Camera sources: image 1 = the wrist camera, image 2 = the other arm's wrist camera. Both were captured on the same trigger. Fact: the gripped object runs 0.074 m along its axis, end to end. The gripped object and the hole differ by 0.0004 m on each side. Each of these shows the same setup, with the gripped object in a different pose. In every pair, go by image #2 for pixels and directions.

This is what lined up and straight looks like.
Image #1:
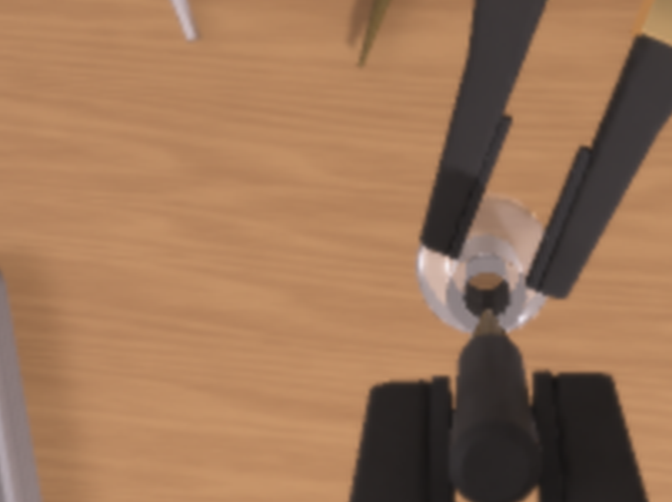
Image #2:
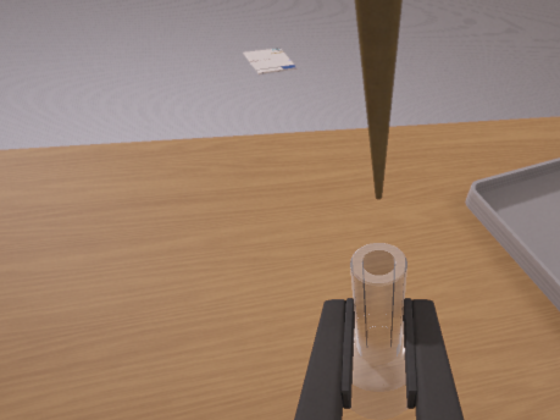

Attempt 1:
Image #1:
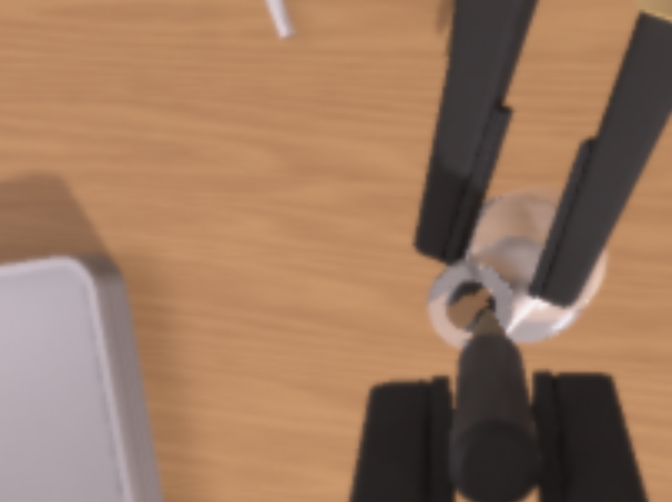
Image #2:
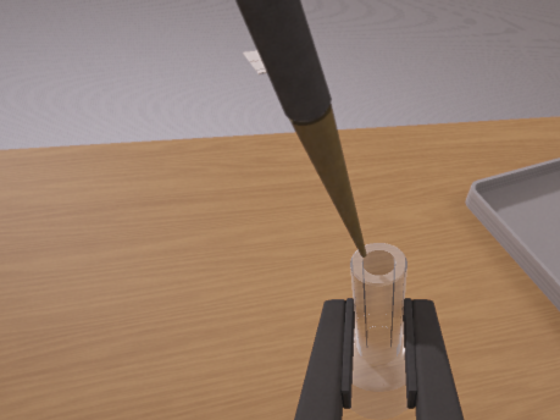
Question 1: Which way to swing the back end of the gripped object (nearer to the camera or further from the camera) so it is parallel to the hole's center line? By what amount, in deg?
Further, 4.9 degrees
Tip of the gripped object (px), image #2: (363, 254)
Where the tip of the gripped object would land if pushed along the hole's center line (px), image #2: (364, 264)
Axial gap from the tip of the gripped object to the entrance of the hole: 3.1 mm

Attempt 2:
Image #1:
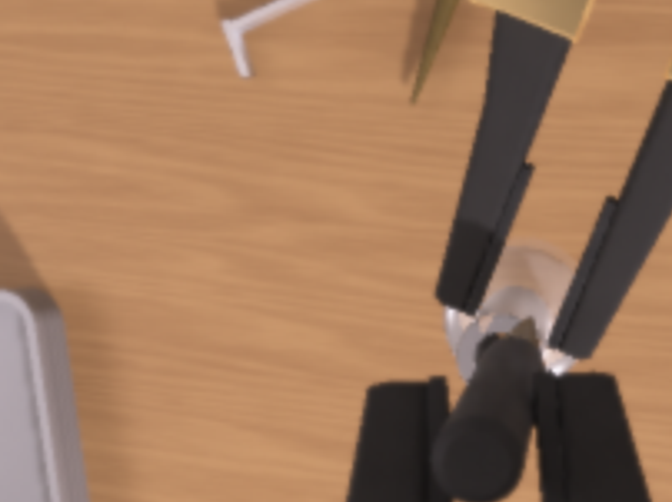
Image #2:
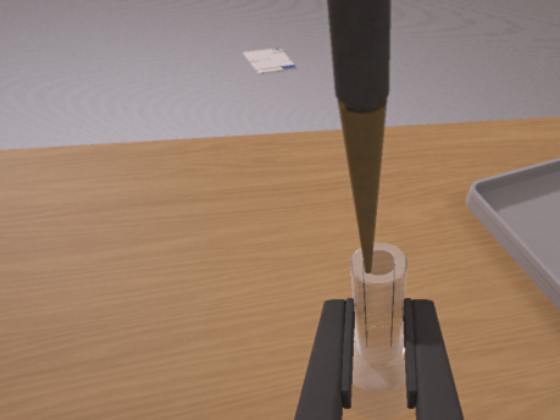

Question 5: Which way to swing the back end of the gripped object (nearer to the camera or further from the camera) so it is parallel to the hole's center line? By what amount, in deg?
0.0 degrees
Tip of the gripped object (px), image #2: (368, 271)
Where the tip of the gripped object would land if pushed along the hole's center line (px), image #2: (368, 289)
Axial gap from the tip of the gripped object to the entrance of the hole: 6.0 mm

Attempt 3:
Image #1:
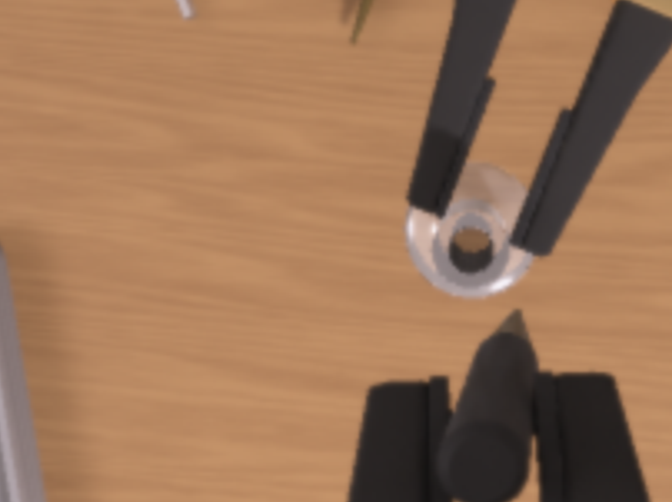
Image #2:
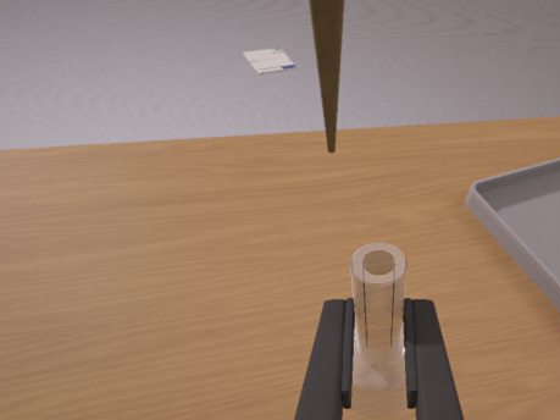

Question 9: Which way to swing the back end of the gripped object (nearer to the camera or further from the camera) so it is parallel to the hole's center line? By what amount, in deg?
Nearer, 1.3 degrees
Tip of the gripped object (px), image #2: (331, 151)
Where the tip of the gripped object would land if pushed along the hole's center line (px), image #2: (342, 251)
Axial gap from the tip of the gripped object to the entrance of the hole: 25.8 mm
